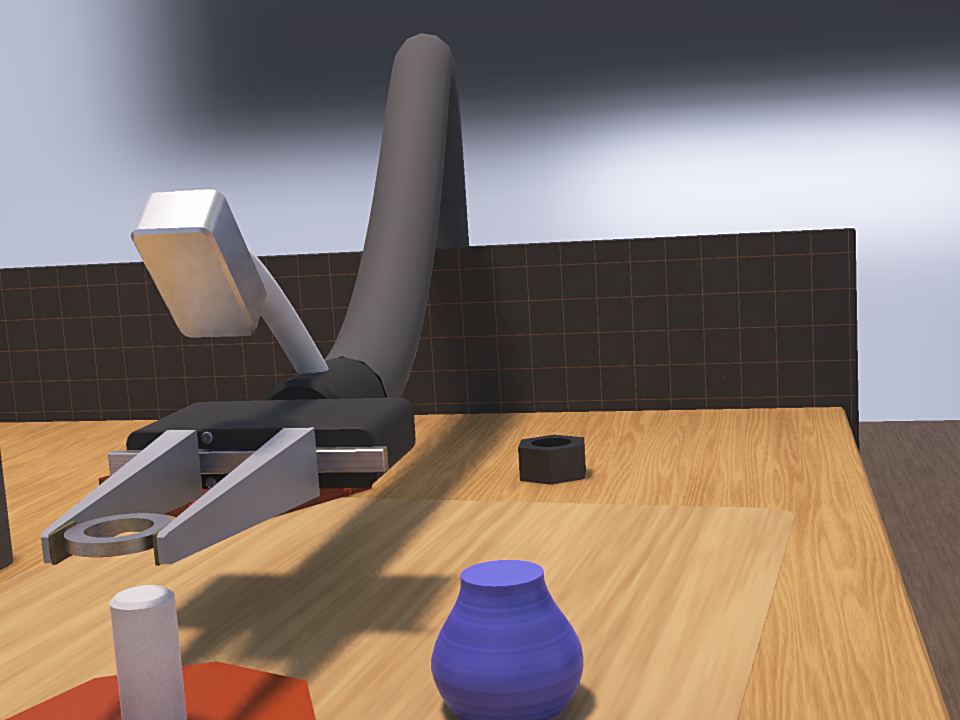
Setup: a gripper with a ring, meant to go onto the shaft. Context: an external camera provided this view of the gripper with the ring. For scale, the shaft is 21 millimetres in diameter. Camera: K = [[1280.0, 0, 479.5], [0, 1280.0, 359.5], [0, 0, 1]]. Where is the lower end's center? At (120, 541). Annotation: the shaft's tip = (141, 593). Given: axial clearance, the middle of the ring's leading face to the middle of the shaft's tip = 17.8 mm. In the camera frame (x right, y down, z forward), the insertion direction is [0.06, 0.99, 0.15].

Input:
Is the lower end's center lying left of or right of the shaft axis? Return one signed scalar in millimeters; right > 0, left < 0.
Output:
-4.9
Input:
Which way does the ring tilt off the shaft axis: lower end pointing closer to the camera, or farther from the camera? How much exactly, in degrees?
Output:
0 degrees
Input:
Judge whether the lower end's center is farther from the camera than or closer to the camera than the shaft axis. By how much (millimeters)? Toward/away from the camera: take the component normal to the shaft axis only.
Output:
Farther, 2.9 mm
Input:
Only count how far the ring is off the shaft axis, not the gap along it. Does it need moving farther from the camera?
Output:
No.
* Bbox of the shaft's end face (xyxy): [114, 585, 168, 602]
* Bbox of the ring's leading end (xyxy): [65, 526, 174, 557]
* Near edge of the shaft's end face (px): (142, 601)
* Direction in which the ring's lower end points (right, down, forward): [0.06, 0.99, 0.15]
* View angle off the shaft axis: 73 degrees
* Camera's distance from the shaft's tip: 44.5 cm
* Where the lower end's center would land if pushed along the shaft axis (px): (126, 593)
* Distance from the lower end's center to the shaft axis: 5.7 mm
